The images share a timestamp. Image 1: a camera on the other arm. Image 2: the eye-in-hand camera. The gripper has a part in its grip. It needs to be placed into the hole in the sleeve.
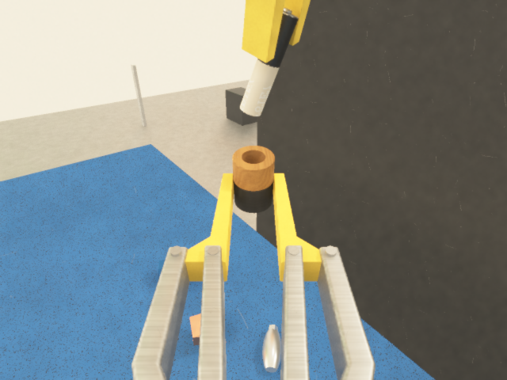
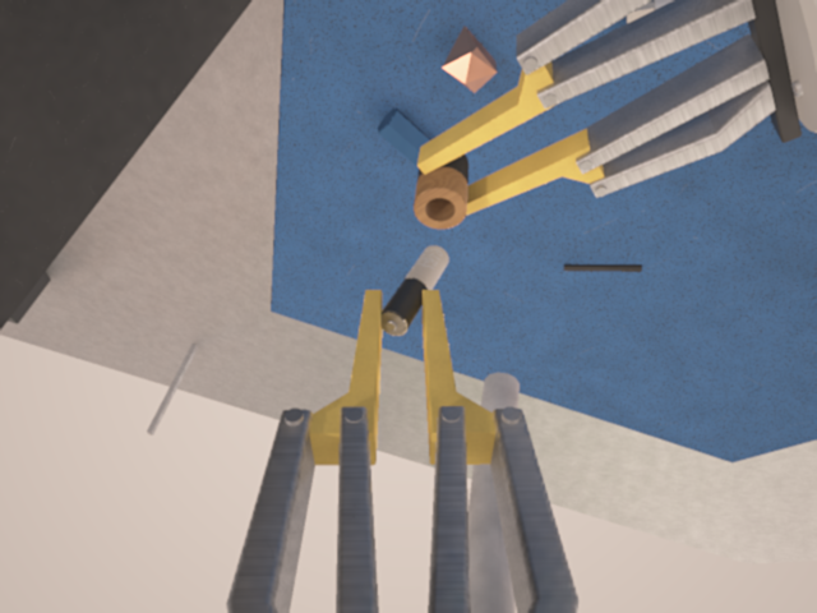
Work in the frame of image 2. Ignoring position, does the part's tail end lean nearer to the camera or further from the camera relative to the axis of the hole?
nearer

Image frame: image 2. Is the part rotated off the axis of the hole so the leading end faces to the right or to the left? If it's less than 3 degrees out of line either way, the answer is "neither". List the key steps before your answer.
Leading end at (436, 256)
30 mm back along its center line: (407, 300)
If it were straight, that would be at (430, 317)
The difference has a component of 24.2 px to the left
At about 2.85 px/mm, that's 24.2 / 2.85 = 8.5 mm
Its tail end leans asin(8.5 / 30) = 16° that way, so its leading end points to the right
Final answer: right
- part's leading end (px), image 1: (250, 111)
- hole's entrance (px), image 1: (253, 156)
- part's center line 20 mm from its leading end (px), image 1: (265, 70)
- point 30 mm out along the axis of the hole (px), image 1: (253, 103)
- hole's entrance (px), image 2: (440, 209)
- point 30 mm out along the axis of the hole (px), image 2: (435, 261)
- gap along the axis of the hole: 25.3 mm
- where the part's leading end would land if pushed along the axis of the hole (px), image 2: (440, 213)
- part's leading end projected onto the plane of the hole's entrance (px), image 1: (250, 155)
